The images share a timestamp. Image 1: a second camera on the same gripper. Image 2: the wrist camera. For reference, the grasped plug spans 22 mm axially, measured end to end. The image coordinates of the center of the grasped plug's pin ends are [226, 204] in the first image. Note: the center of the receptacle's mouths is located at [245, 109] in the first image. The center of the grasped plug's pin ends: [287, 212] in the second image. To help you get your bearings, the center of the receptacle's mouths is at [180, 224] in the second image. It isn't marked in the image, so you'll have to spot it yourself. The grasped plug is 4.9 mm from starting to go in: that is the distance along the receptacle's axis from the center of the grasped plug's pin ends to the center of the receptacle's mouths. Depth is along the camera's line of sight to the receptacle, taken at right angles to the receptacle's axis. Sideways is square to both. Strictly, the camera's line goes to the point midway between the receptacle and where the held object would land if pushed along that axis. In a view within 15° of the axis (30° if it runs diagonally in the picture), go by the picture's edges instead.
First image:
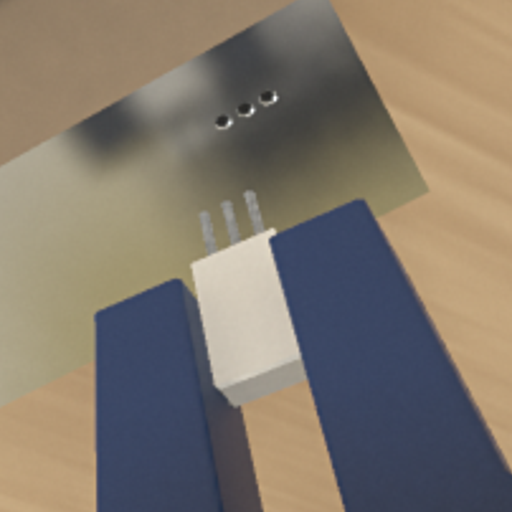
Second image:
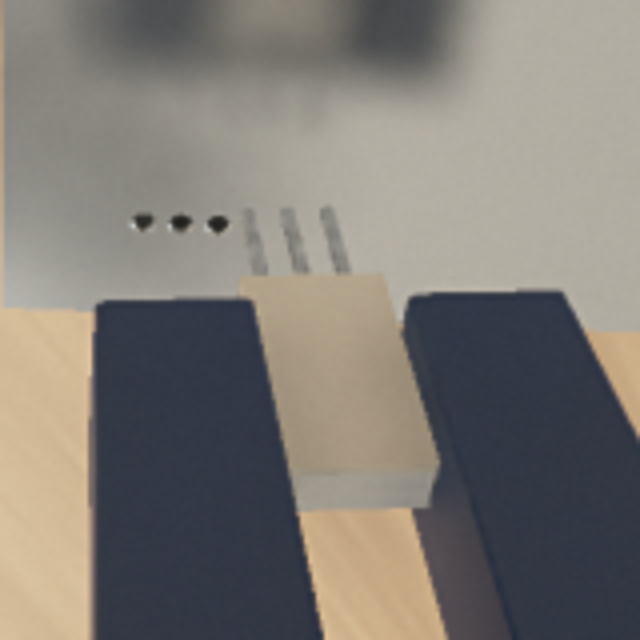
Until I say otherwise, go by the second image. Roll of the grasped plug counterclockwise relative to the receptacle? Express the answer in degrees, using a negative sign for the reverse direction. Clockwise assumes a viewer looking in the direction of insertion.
0

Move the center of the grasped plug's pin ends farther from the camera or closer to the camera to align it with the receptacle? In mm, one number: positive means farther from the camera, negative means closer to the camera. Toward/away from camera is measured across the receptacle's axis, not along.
4.7

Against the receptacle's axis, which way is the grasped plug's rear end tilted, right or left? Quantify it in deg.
5 degrees right

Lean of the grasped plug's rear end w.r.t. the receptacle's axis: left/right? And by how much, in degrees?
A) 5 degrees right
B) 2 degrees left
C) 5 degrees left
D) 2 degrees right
A

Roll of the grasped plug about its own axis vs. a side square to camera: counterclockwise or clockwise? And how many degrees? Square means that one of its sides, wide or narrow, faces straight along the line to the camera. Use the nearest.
16 degrees clockwise
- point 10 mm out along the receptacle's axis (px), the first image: [273, 171]
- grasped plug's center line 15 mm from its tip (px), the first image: [254, 317]
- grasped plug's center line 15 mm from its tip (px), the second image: [331, 390]
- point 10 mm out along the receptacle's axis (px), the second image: [185, 330]
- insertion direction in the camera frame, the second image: [0.05, -0.60, 0.79]
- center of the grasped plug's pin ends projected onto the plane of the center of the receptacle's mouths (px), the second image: [281, 163]
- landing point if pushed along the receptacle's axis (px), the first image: [215, 174]
